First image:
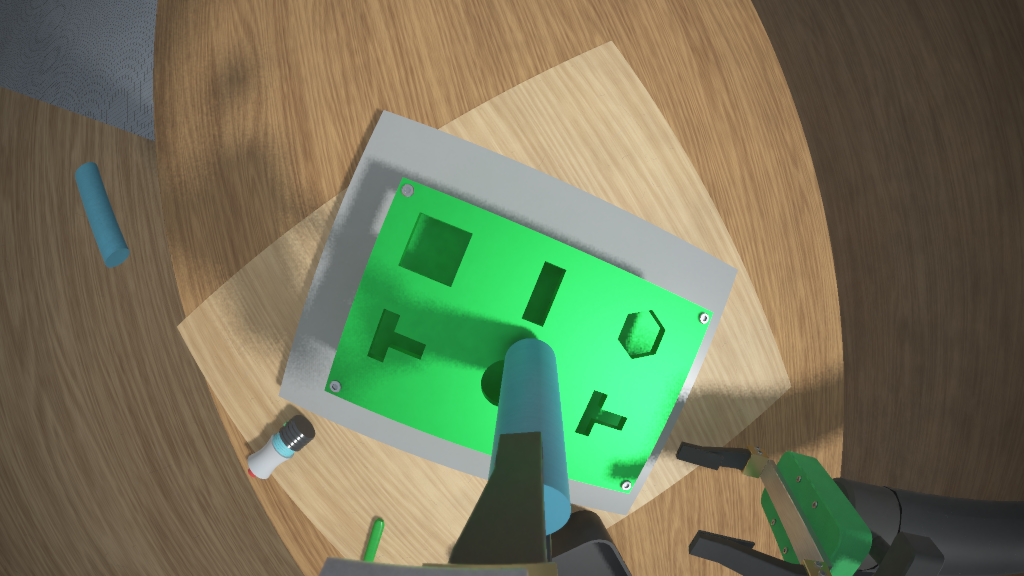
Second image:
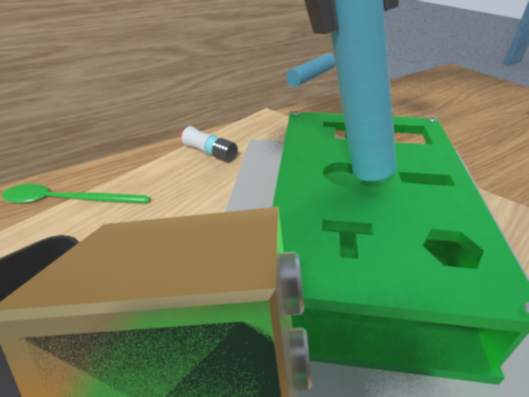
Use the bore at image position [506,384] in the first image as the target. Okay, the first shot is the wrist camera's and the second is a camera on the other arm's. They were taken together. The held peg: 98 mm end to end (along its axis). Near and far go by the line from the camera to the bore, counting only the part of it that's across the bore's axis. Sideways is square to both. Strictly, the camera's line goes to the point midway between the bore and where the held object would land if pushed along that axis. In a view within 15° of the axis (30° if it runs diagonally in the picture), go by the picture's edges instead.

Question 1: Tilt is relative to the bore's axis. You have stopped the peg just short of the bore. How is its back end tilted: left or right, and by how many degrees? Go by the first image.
Left, 12.6°
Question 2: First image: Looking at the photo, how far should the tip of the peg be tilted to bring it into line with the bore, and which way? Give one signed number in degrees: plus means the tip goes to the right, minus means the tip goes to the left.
-12.6°
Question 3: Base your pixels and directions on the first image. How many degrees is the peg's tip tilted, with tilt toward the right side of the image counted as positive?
12.6°
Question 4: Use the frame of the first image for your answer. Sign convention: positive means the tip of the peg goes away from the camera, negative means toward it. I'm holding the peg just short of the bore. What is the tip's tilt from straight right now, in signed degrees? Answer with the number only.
-9.4
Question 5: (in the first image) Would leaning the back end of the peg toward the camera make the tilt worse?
No
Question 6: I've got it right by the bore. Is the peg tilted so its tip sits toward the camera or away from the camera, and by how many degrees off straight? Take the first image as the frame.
Tip toward the camera, 9.4°
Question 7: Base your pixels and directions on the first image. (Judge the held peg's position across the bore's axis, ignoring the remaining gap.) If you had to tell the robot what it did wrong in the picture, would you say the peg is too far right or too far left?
I'd say it's too far right.
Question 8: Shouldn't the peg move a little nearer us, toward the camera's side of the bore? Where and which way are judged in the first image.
No
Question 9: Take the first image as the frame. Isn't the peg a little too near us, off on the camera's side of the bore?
Yes
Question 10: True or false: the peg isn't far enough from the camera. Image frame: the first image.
True
